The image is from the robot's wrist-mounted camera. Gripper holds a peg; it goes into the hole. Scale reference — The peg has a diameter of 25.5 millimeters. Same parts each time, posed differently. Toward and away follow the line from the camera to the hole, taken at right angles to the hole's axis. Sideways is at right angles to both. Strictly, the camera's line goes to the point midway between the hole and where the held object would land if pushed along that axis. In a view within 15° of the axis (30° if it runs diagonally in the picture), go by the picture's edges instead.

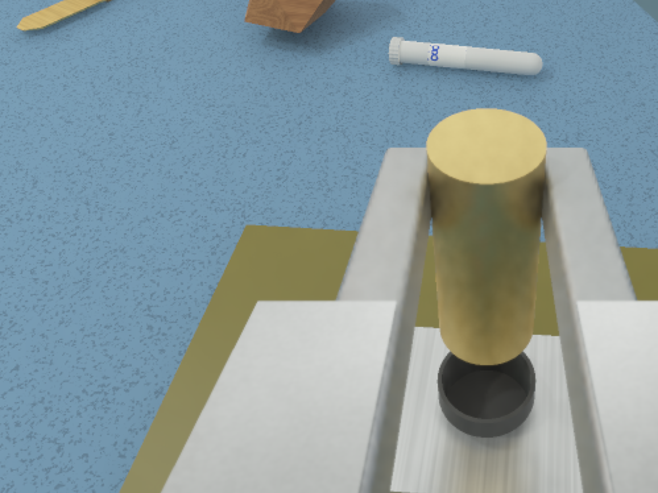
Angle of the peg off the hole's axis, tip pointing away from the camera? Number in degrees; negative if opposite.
0
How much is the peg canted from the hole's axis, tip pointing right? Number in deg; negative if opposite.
0
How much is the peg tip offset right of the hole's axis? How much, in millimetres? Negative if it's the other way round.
0

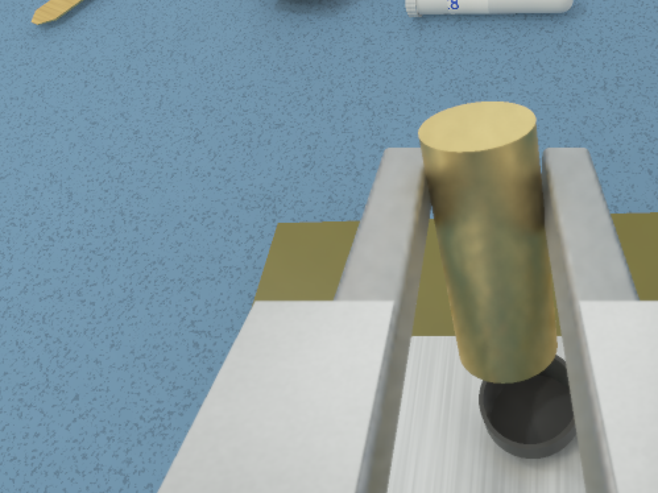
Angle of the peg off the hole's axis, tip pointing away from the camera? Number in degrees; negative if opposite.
-21
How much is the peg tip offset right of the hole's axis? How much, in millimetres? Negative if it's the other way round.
-3

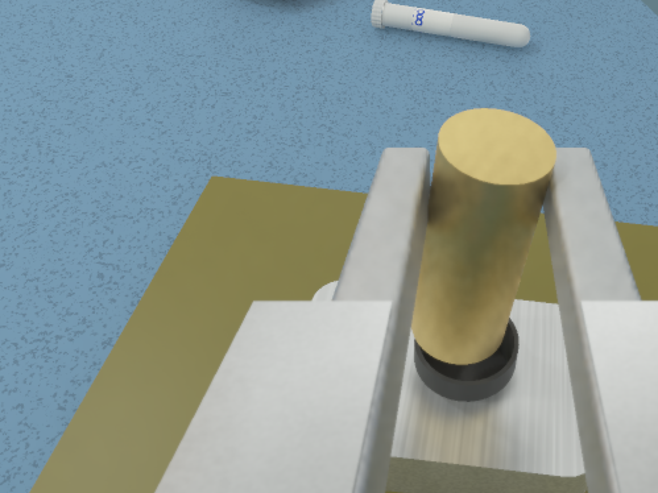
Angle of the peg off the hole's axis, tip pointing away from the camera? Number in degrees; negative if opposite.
0
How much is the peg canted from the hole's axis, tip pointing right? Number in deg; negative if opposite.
-5
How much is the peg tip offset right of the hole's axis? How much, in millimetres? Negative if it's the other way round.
-3

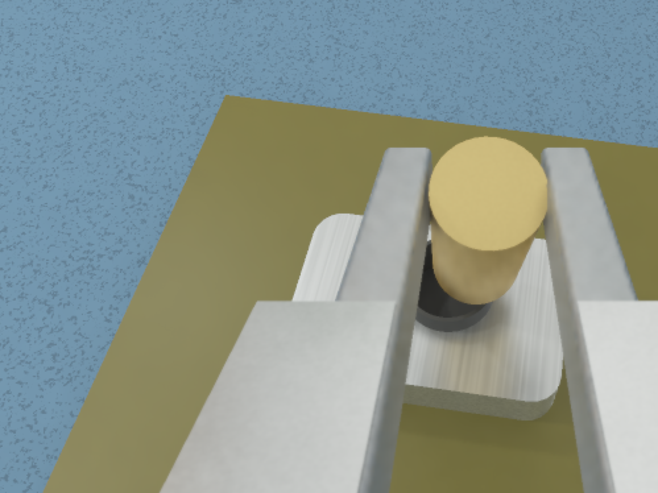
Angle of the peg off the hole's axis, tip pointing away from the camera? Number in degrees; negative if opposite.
14
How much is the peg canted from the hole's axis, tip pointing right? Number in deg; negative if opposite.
-1
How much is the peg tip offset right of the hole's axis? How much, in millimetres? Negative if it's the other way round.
8

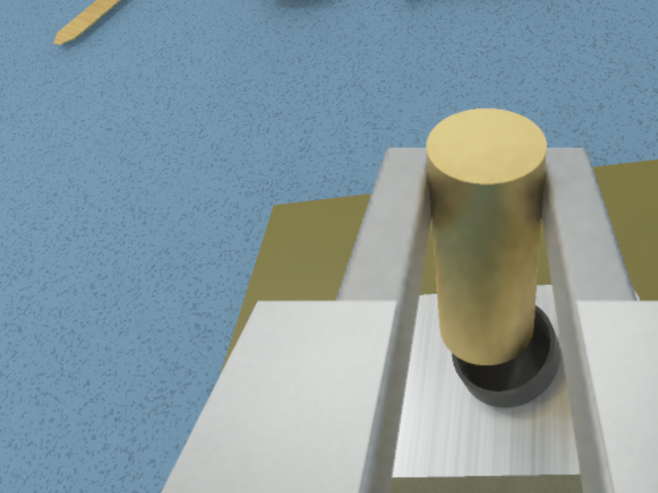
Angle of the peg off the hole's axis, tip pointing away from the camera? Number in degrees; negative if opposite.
-2
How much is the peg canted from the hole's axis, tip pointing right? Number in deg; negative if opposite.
-17
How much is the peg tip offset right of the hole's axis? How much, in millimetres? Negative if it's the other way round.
-1
